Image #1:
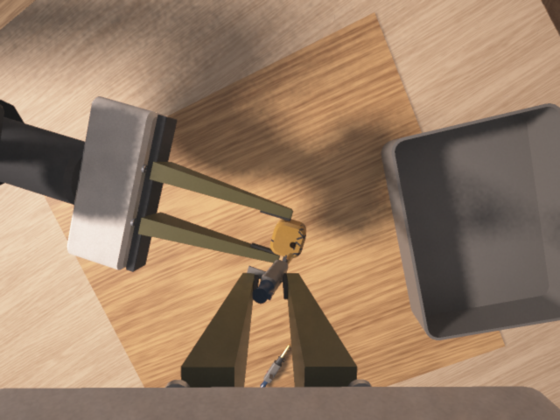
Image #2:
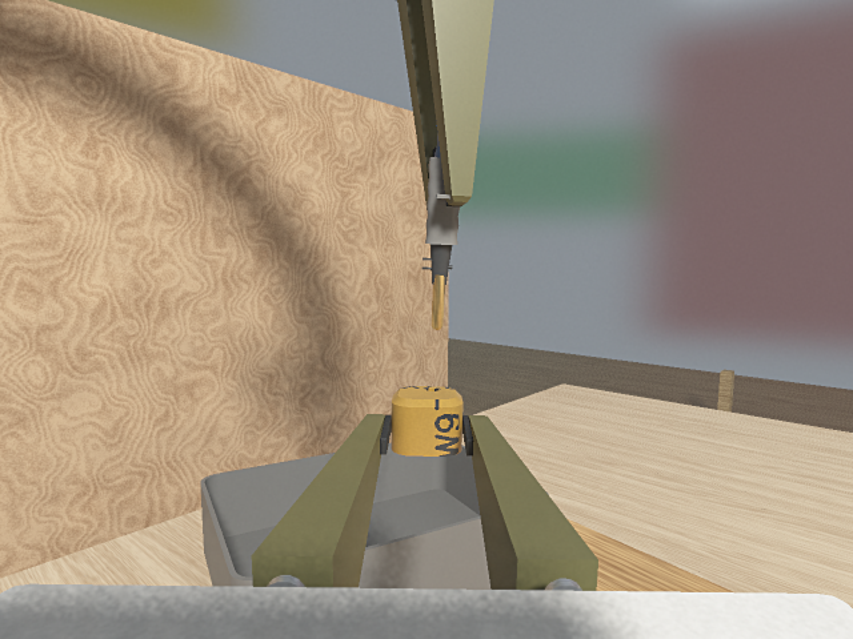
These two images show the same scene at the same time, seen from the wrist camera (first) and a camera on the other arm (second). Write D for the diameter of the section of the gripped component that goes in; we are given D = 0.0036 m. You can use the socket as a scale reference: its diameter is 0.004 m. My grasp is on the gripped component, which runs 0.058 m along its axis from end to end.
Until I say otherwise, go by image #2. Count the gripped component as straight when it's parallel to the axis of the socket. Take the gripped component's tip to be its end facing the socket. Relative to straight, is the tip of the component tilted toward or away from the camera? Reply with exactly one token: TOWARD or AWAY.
AWAY

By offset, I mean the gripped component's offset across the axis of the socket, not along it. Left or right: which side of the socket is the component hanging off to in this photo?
right

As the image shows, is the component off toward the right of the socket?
Yes

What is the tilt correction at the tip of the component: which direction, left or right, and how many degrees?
Right, 2.0°

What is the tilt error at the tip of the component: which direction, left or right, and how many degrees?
Left, 2.0°

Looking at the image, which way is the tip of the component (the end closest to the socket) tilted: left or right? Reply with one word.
left
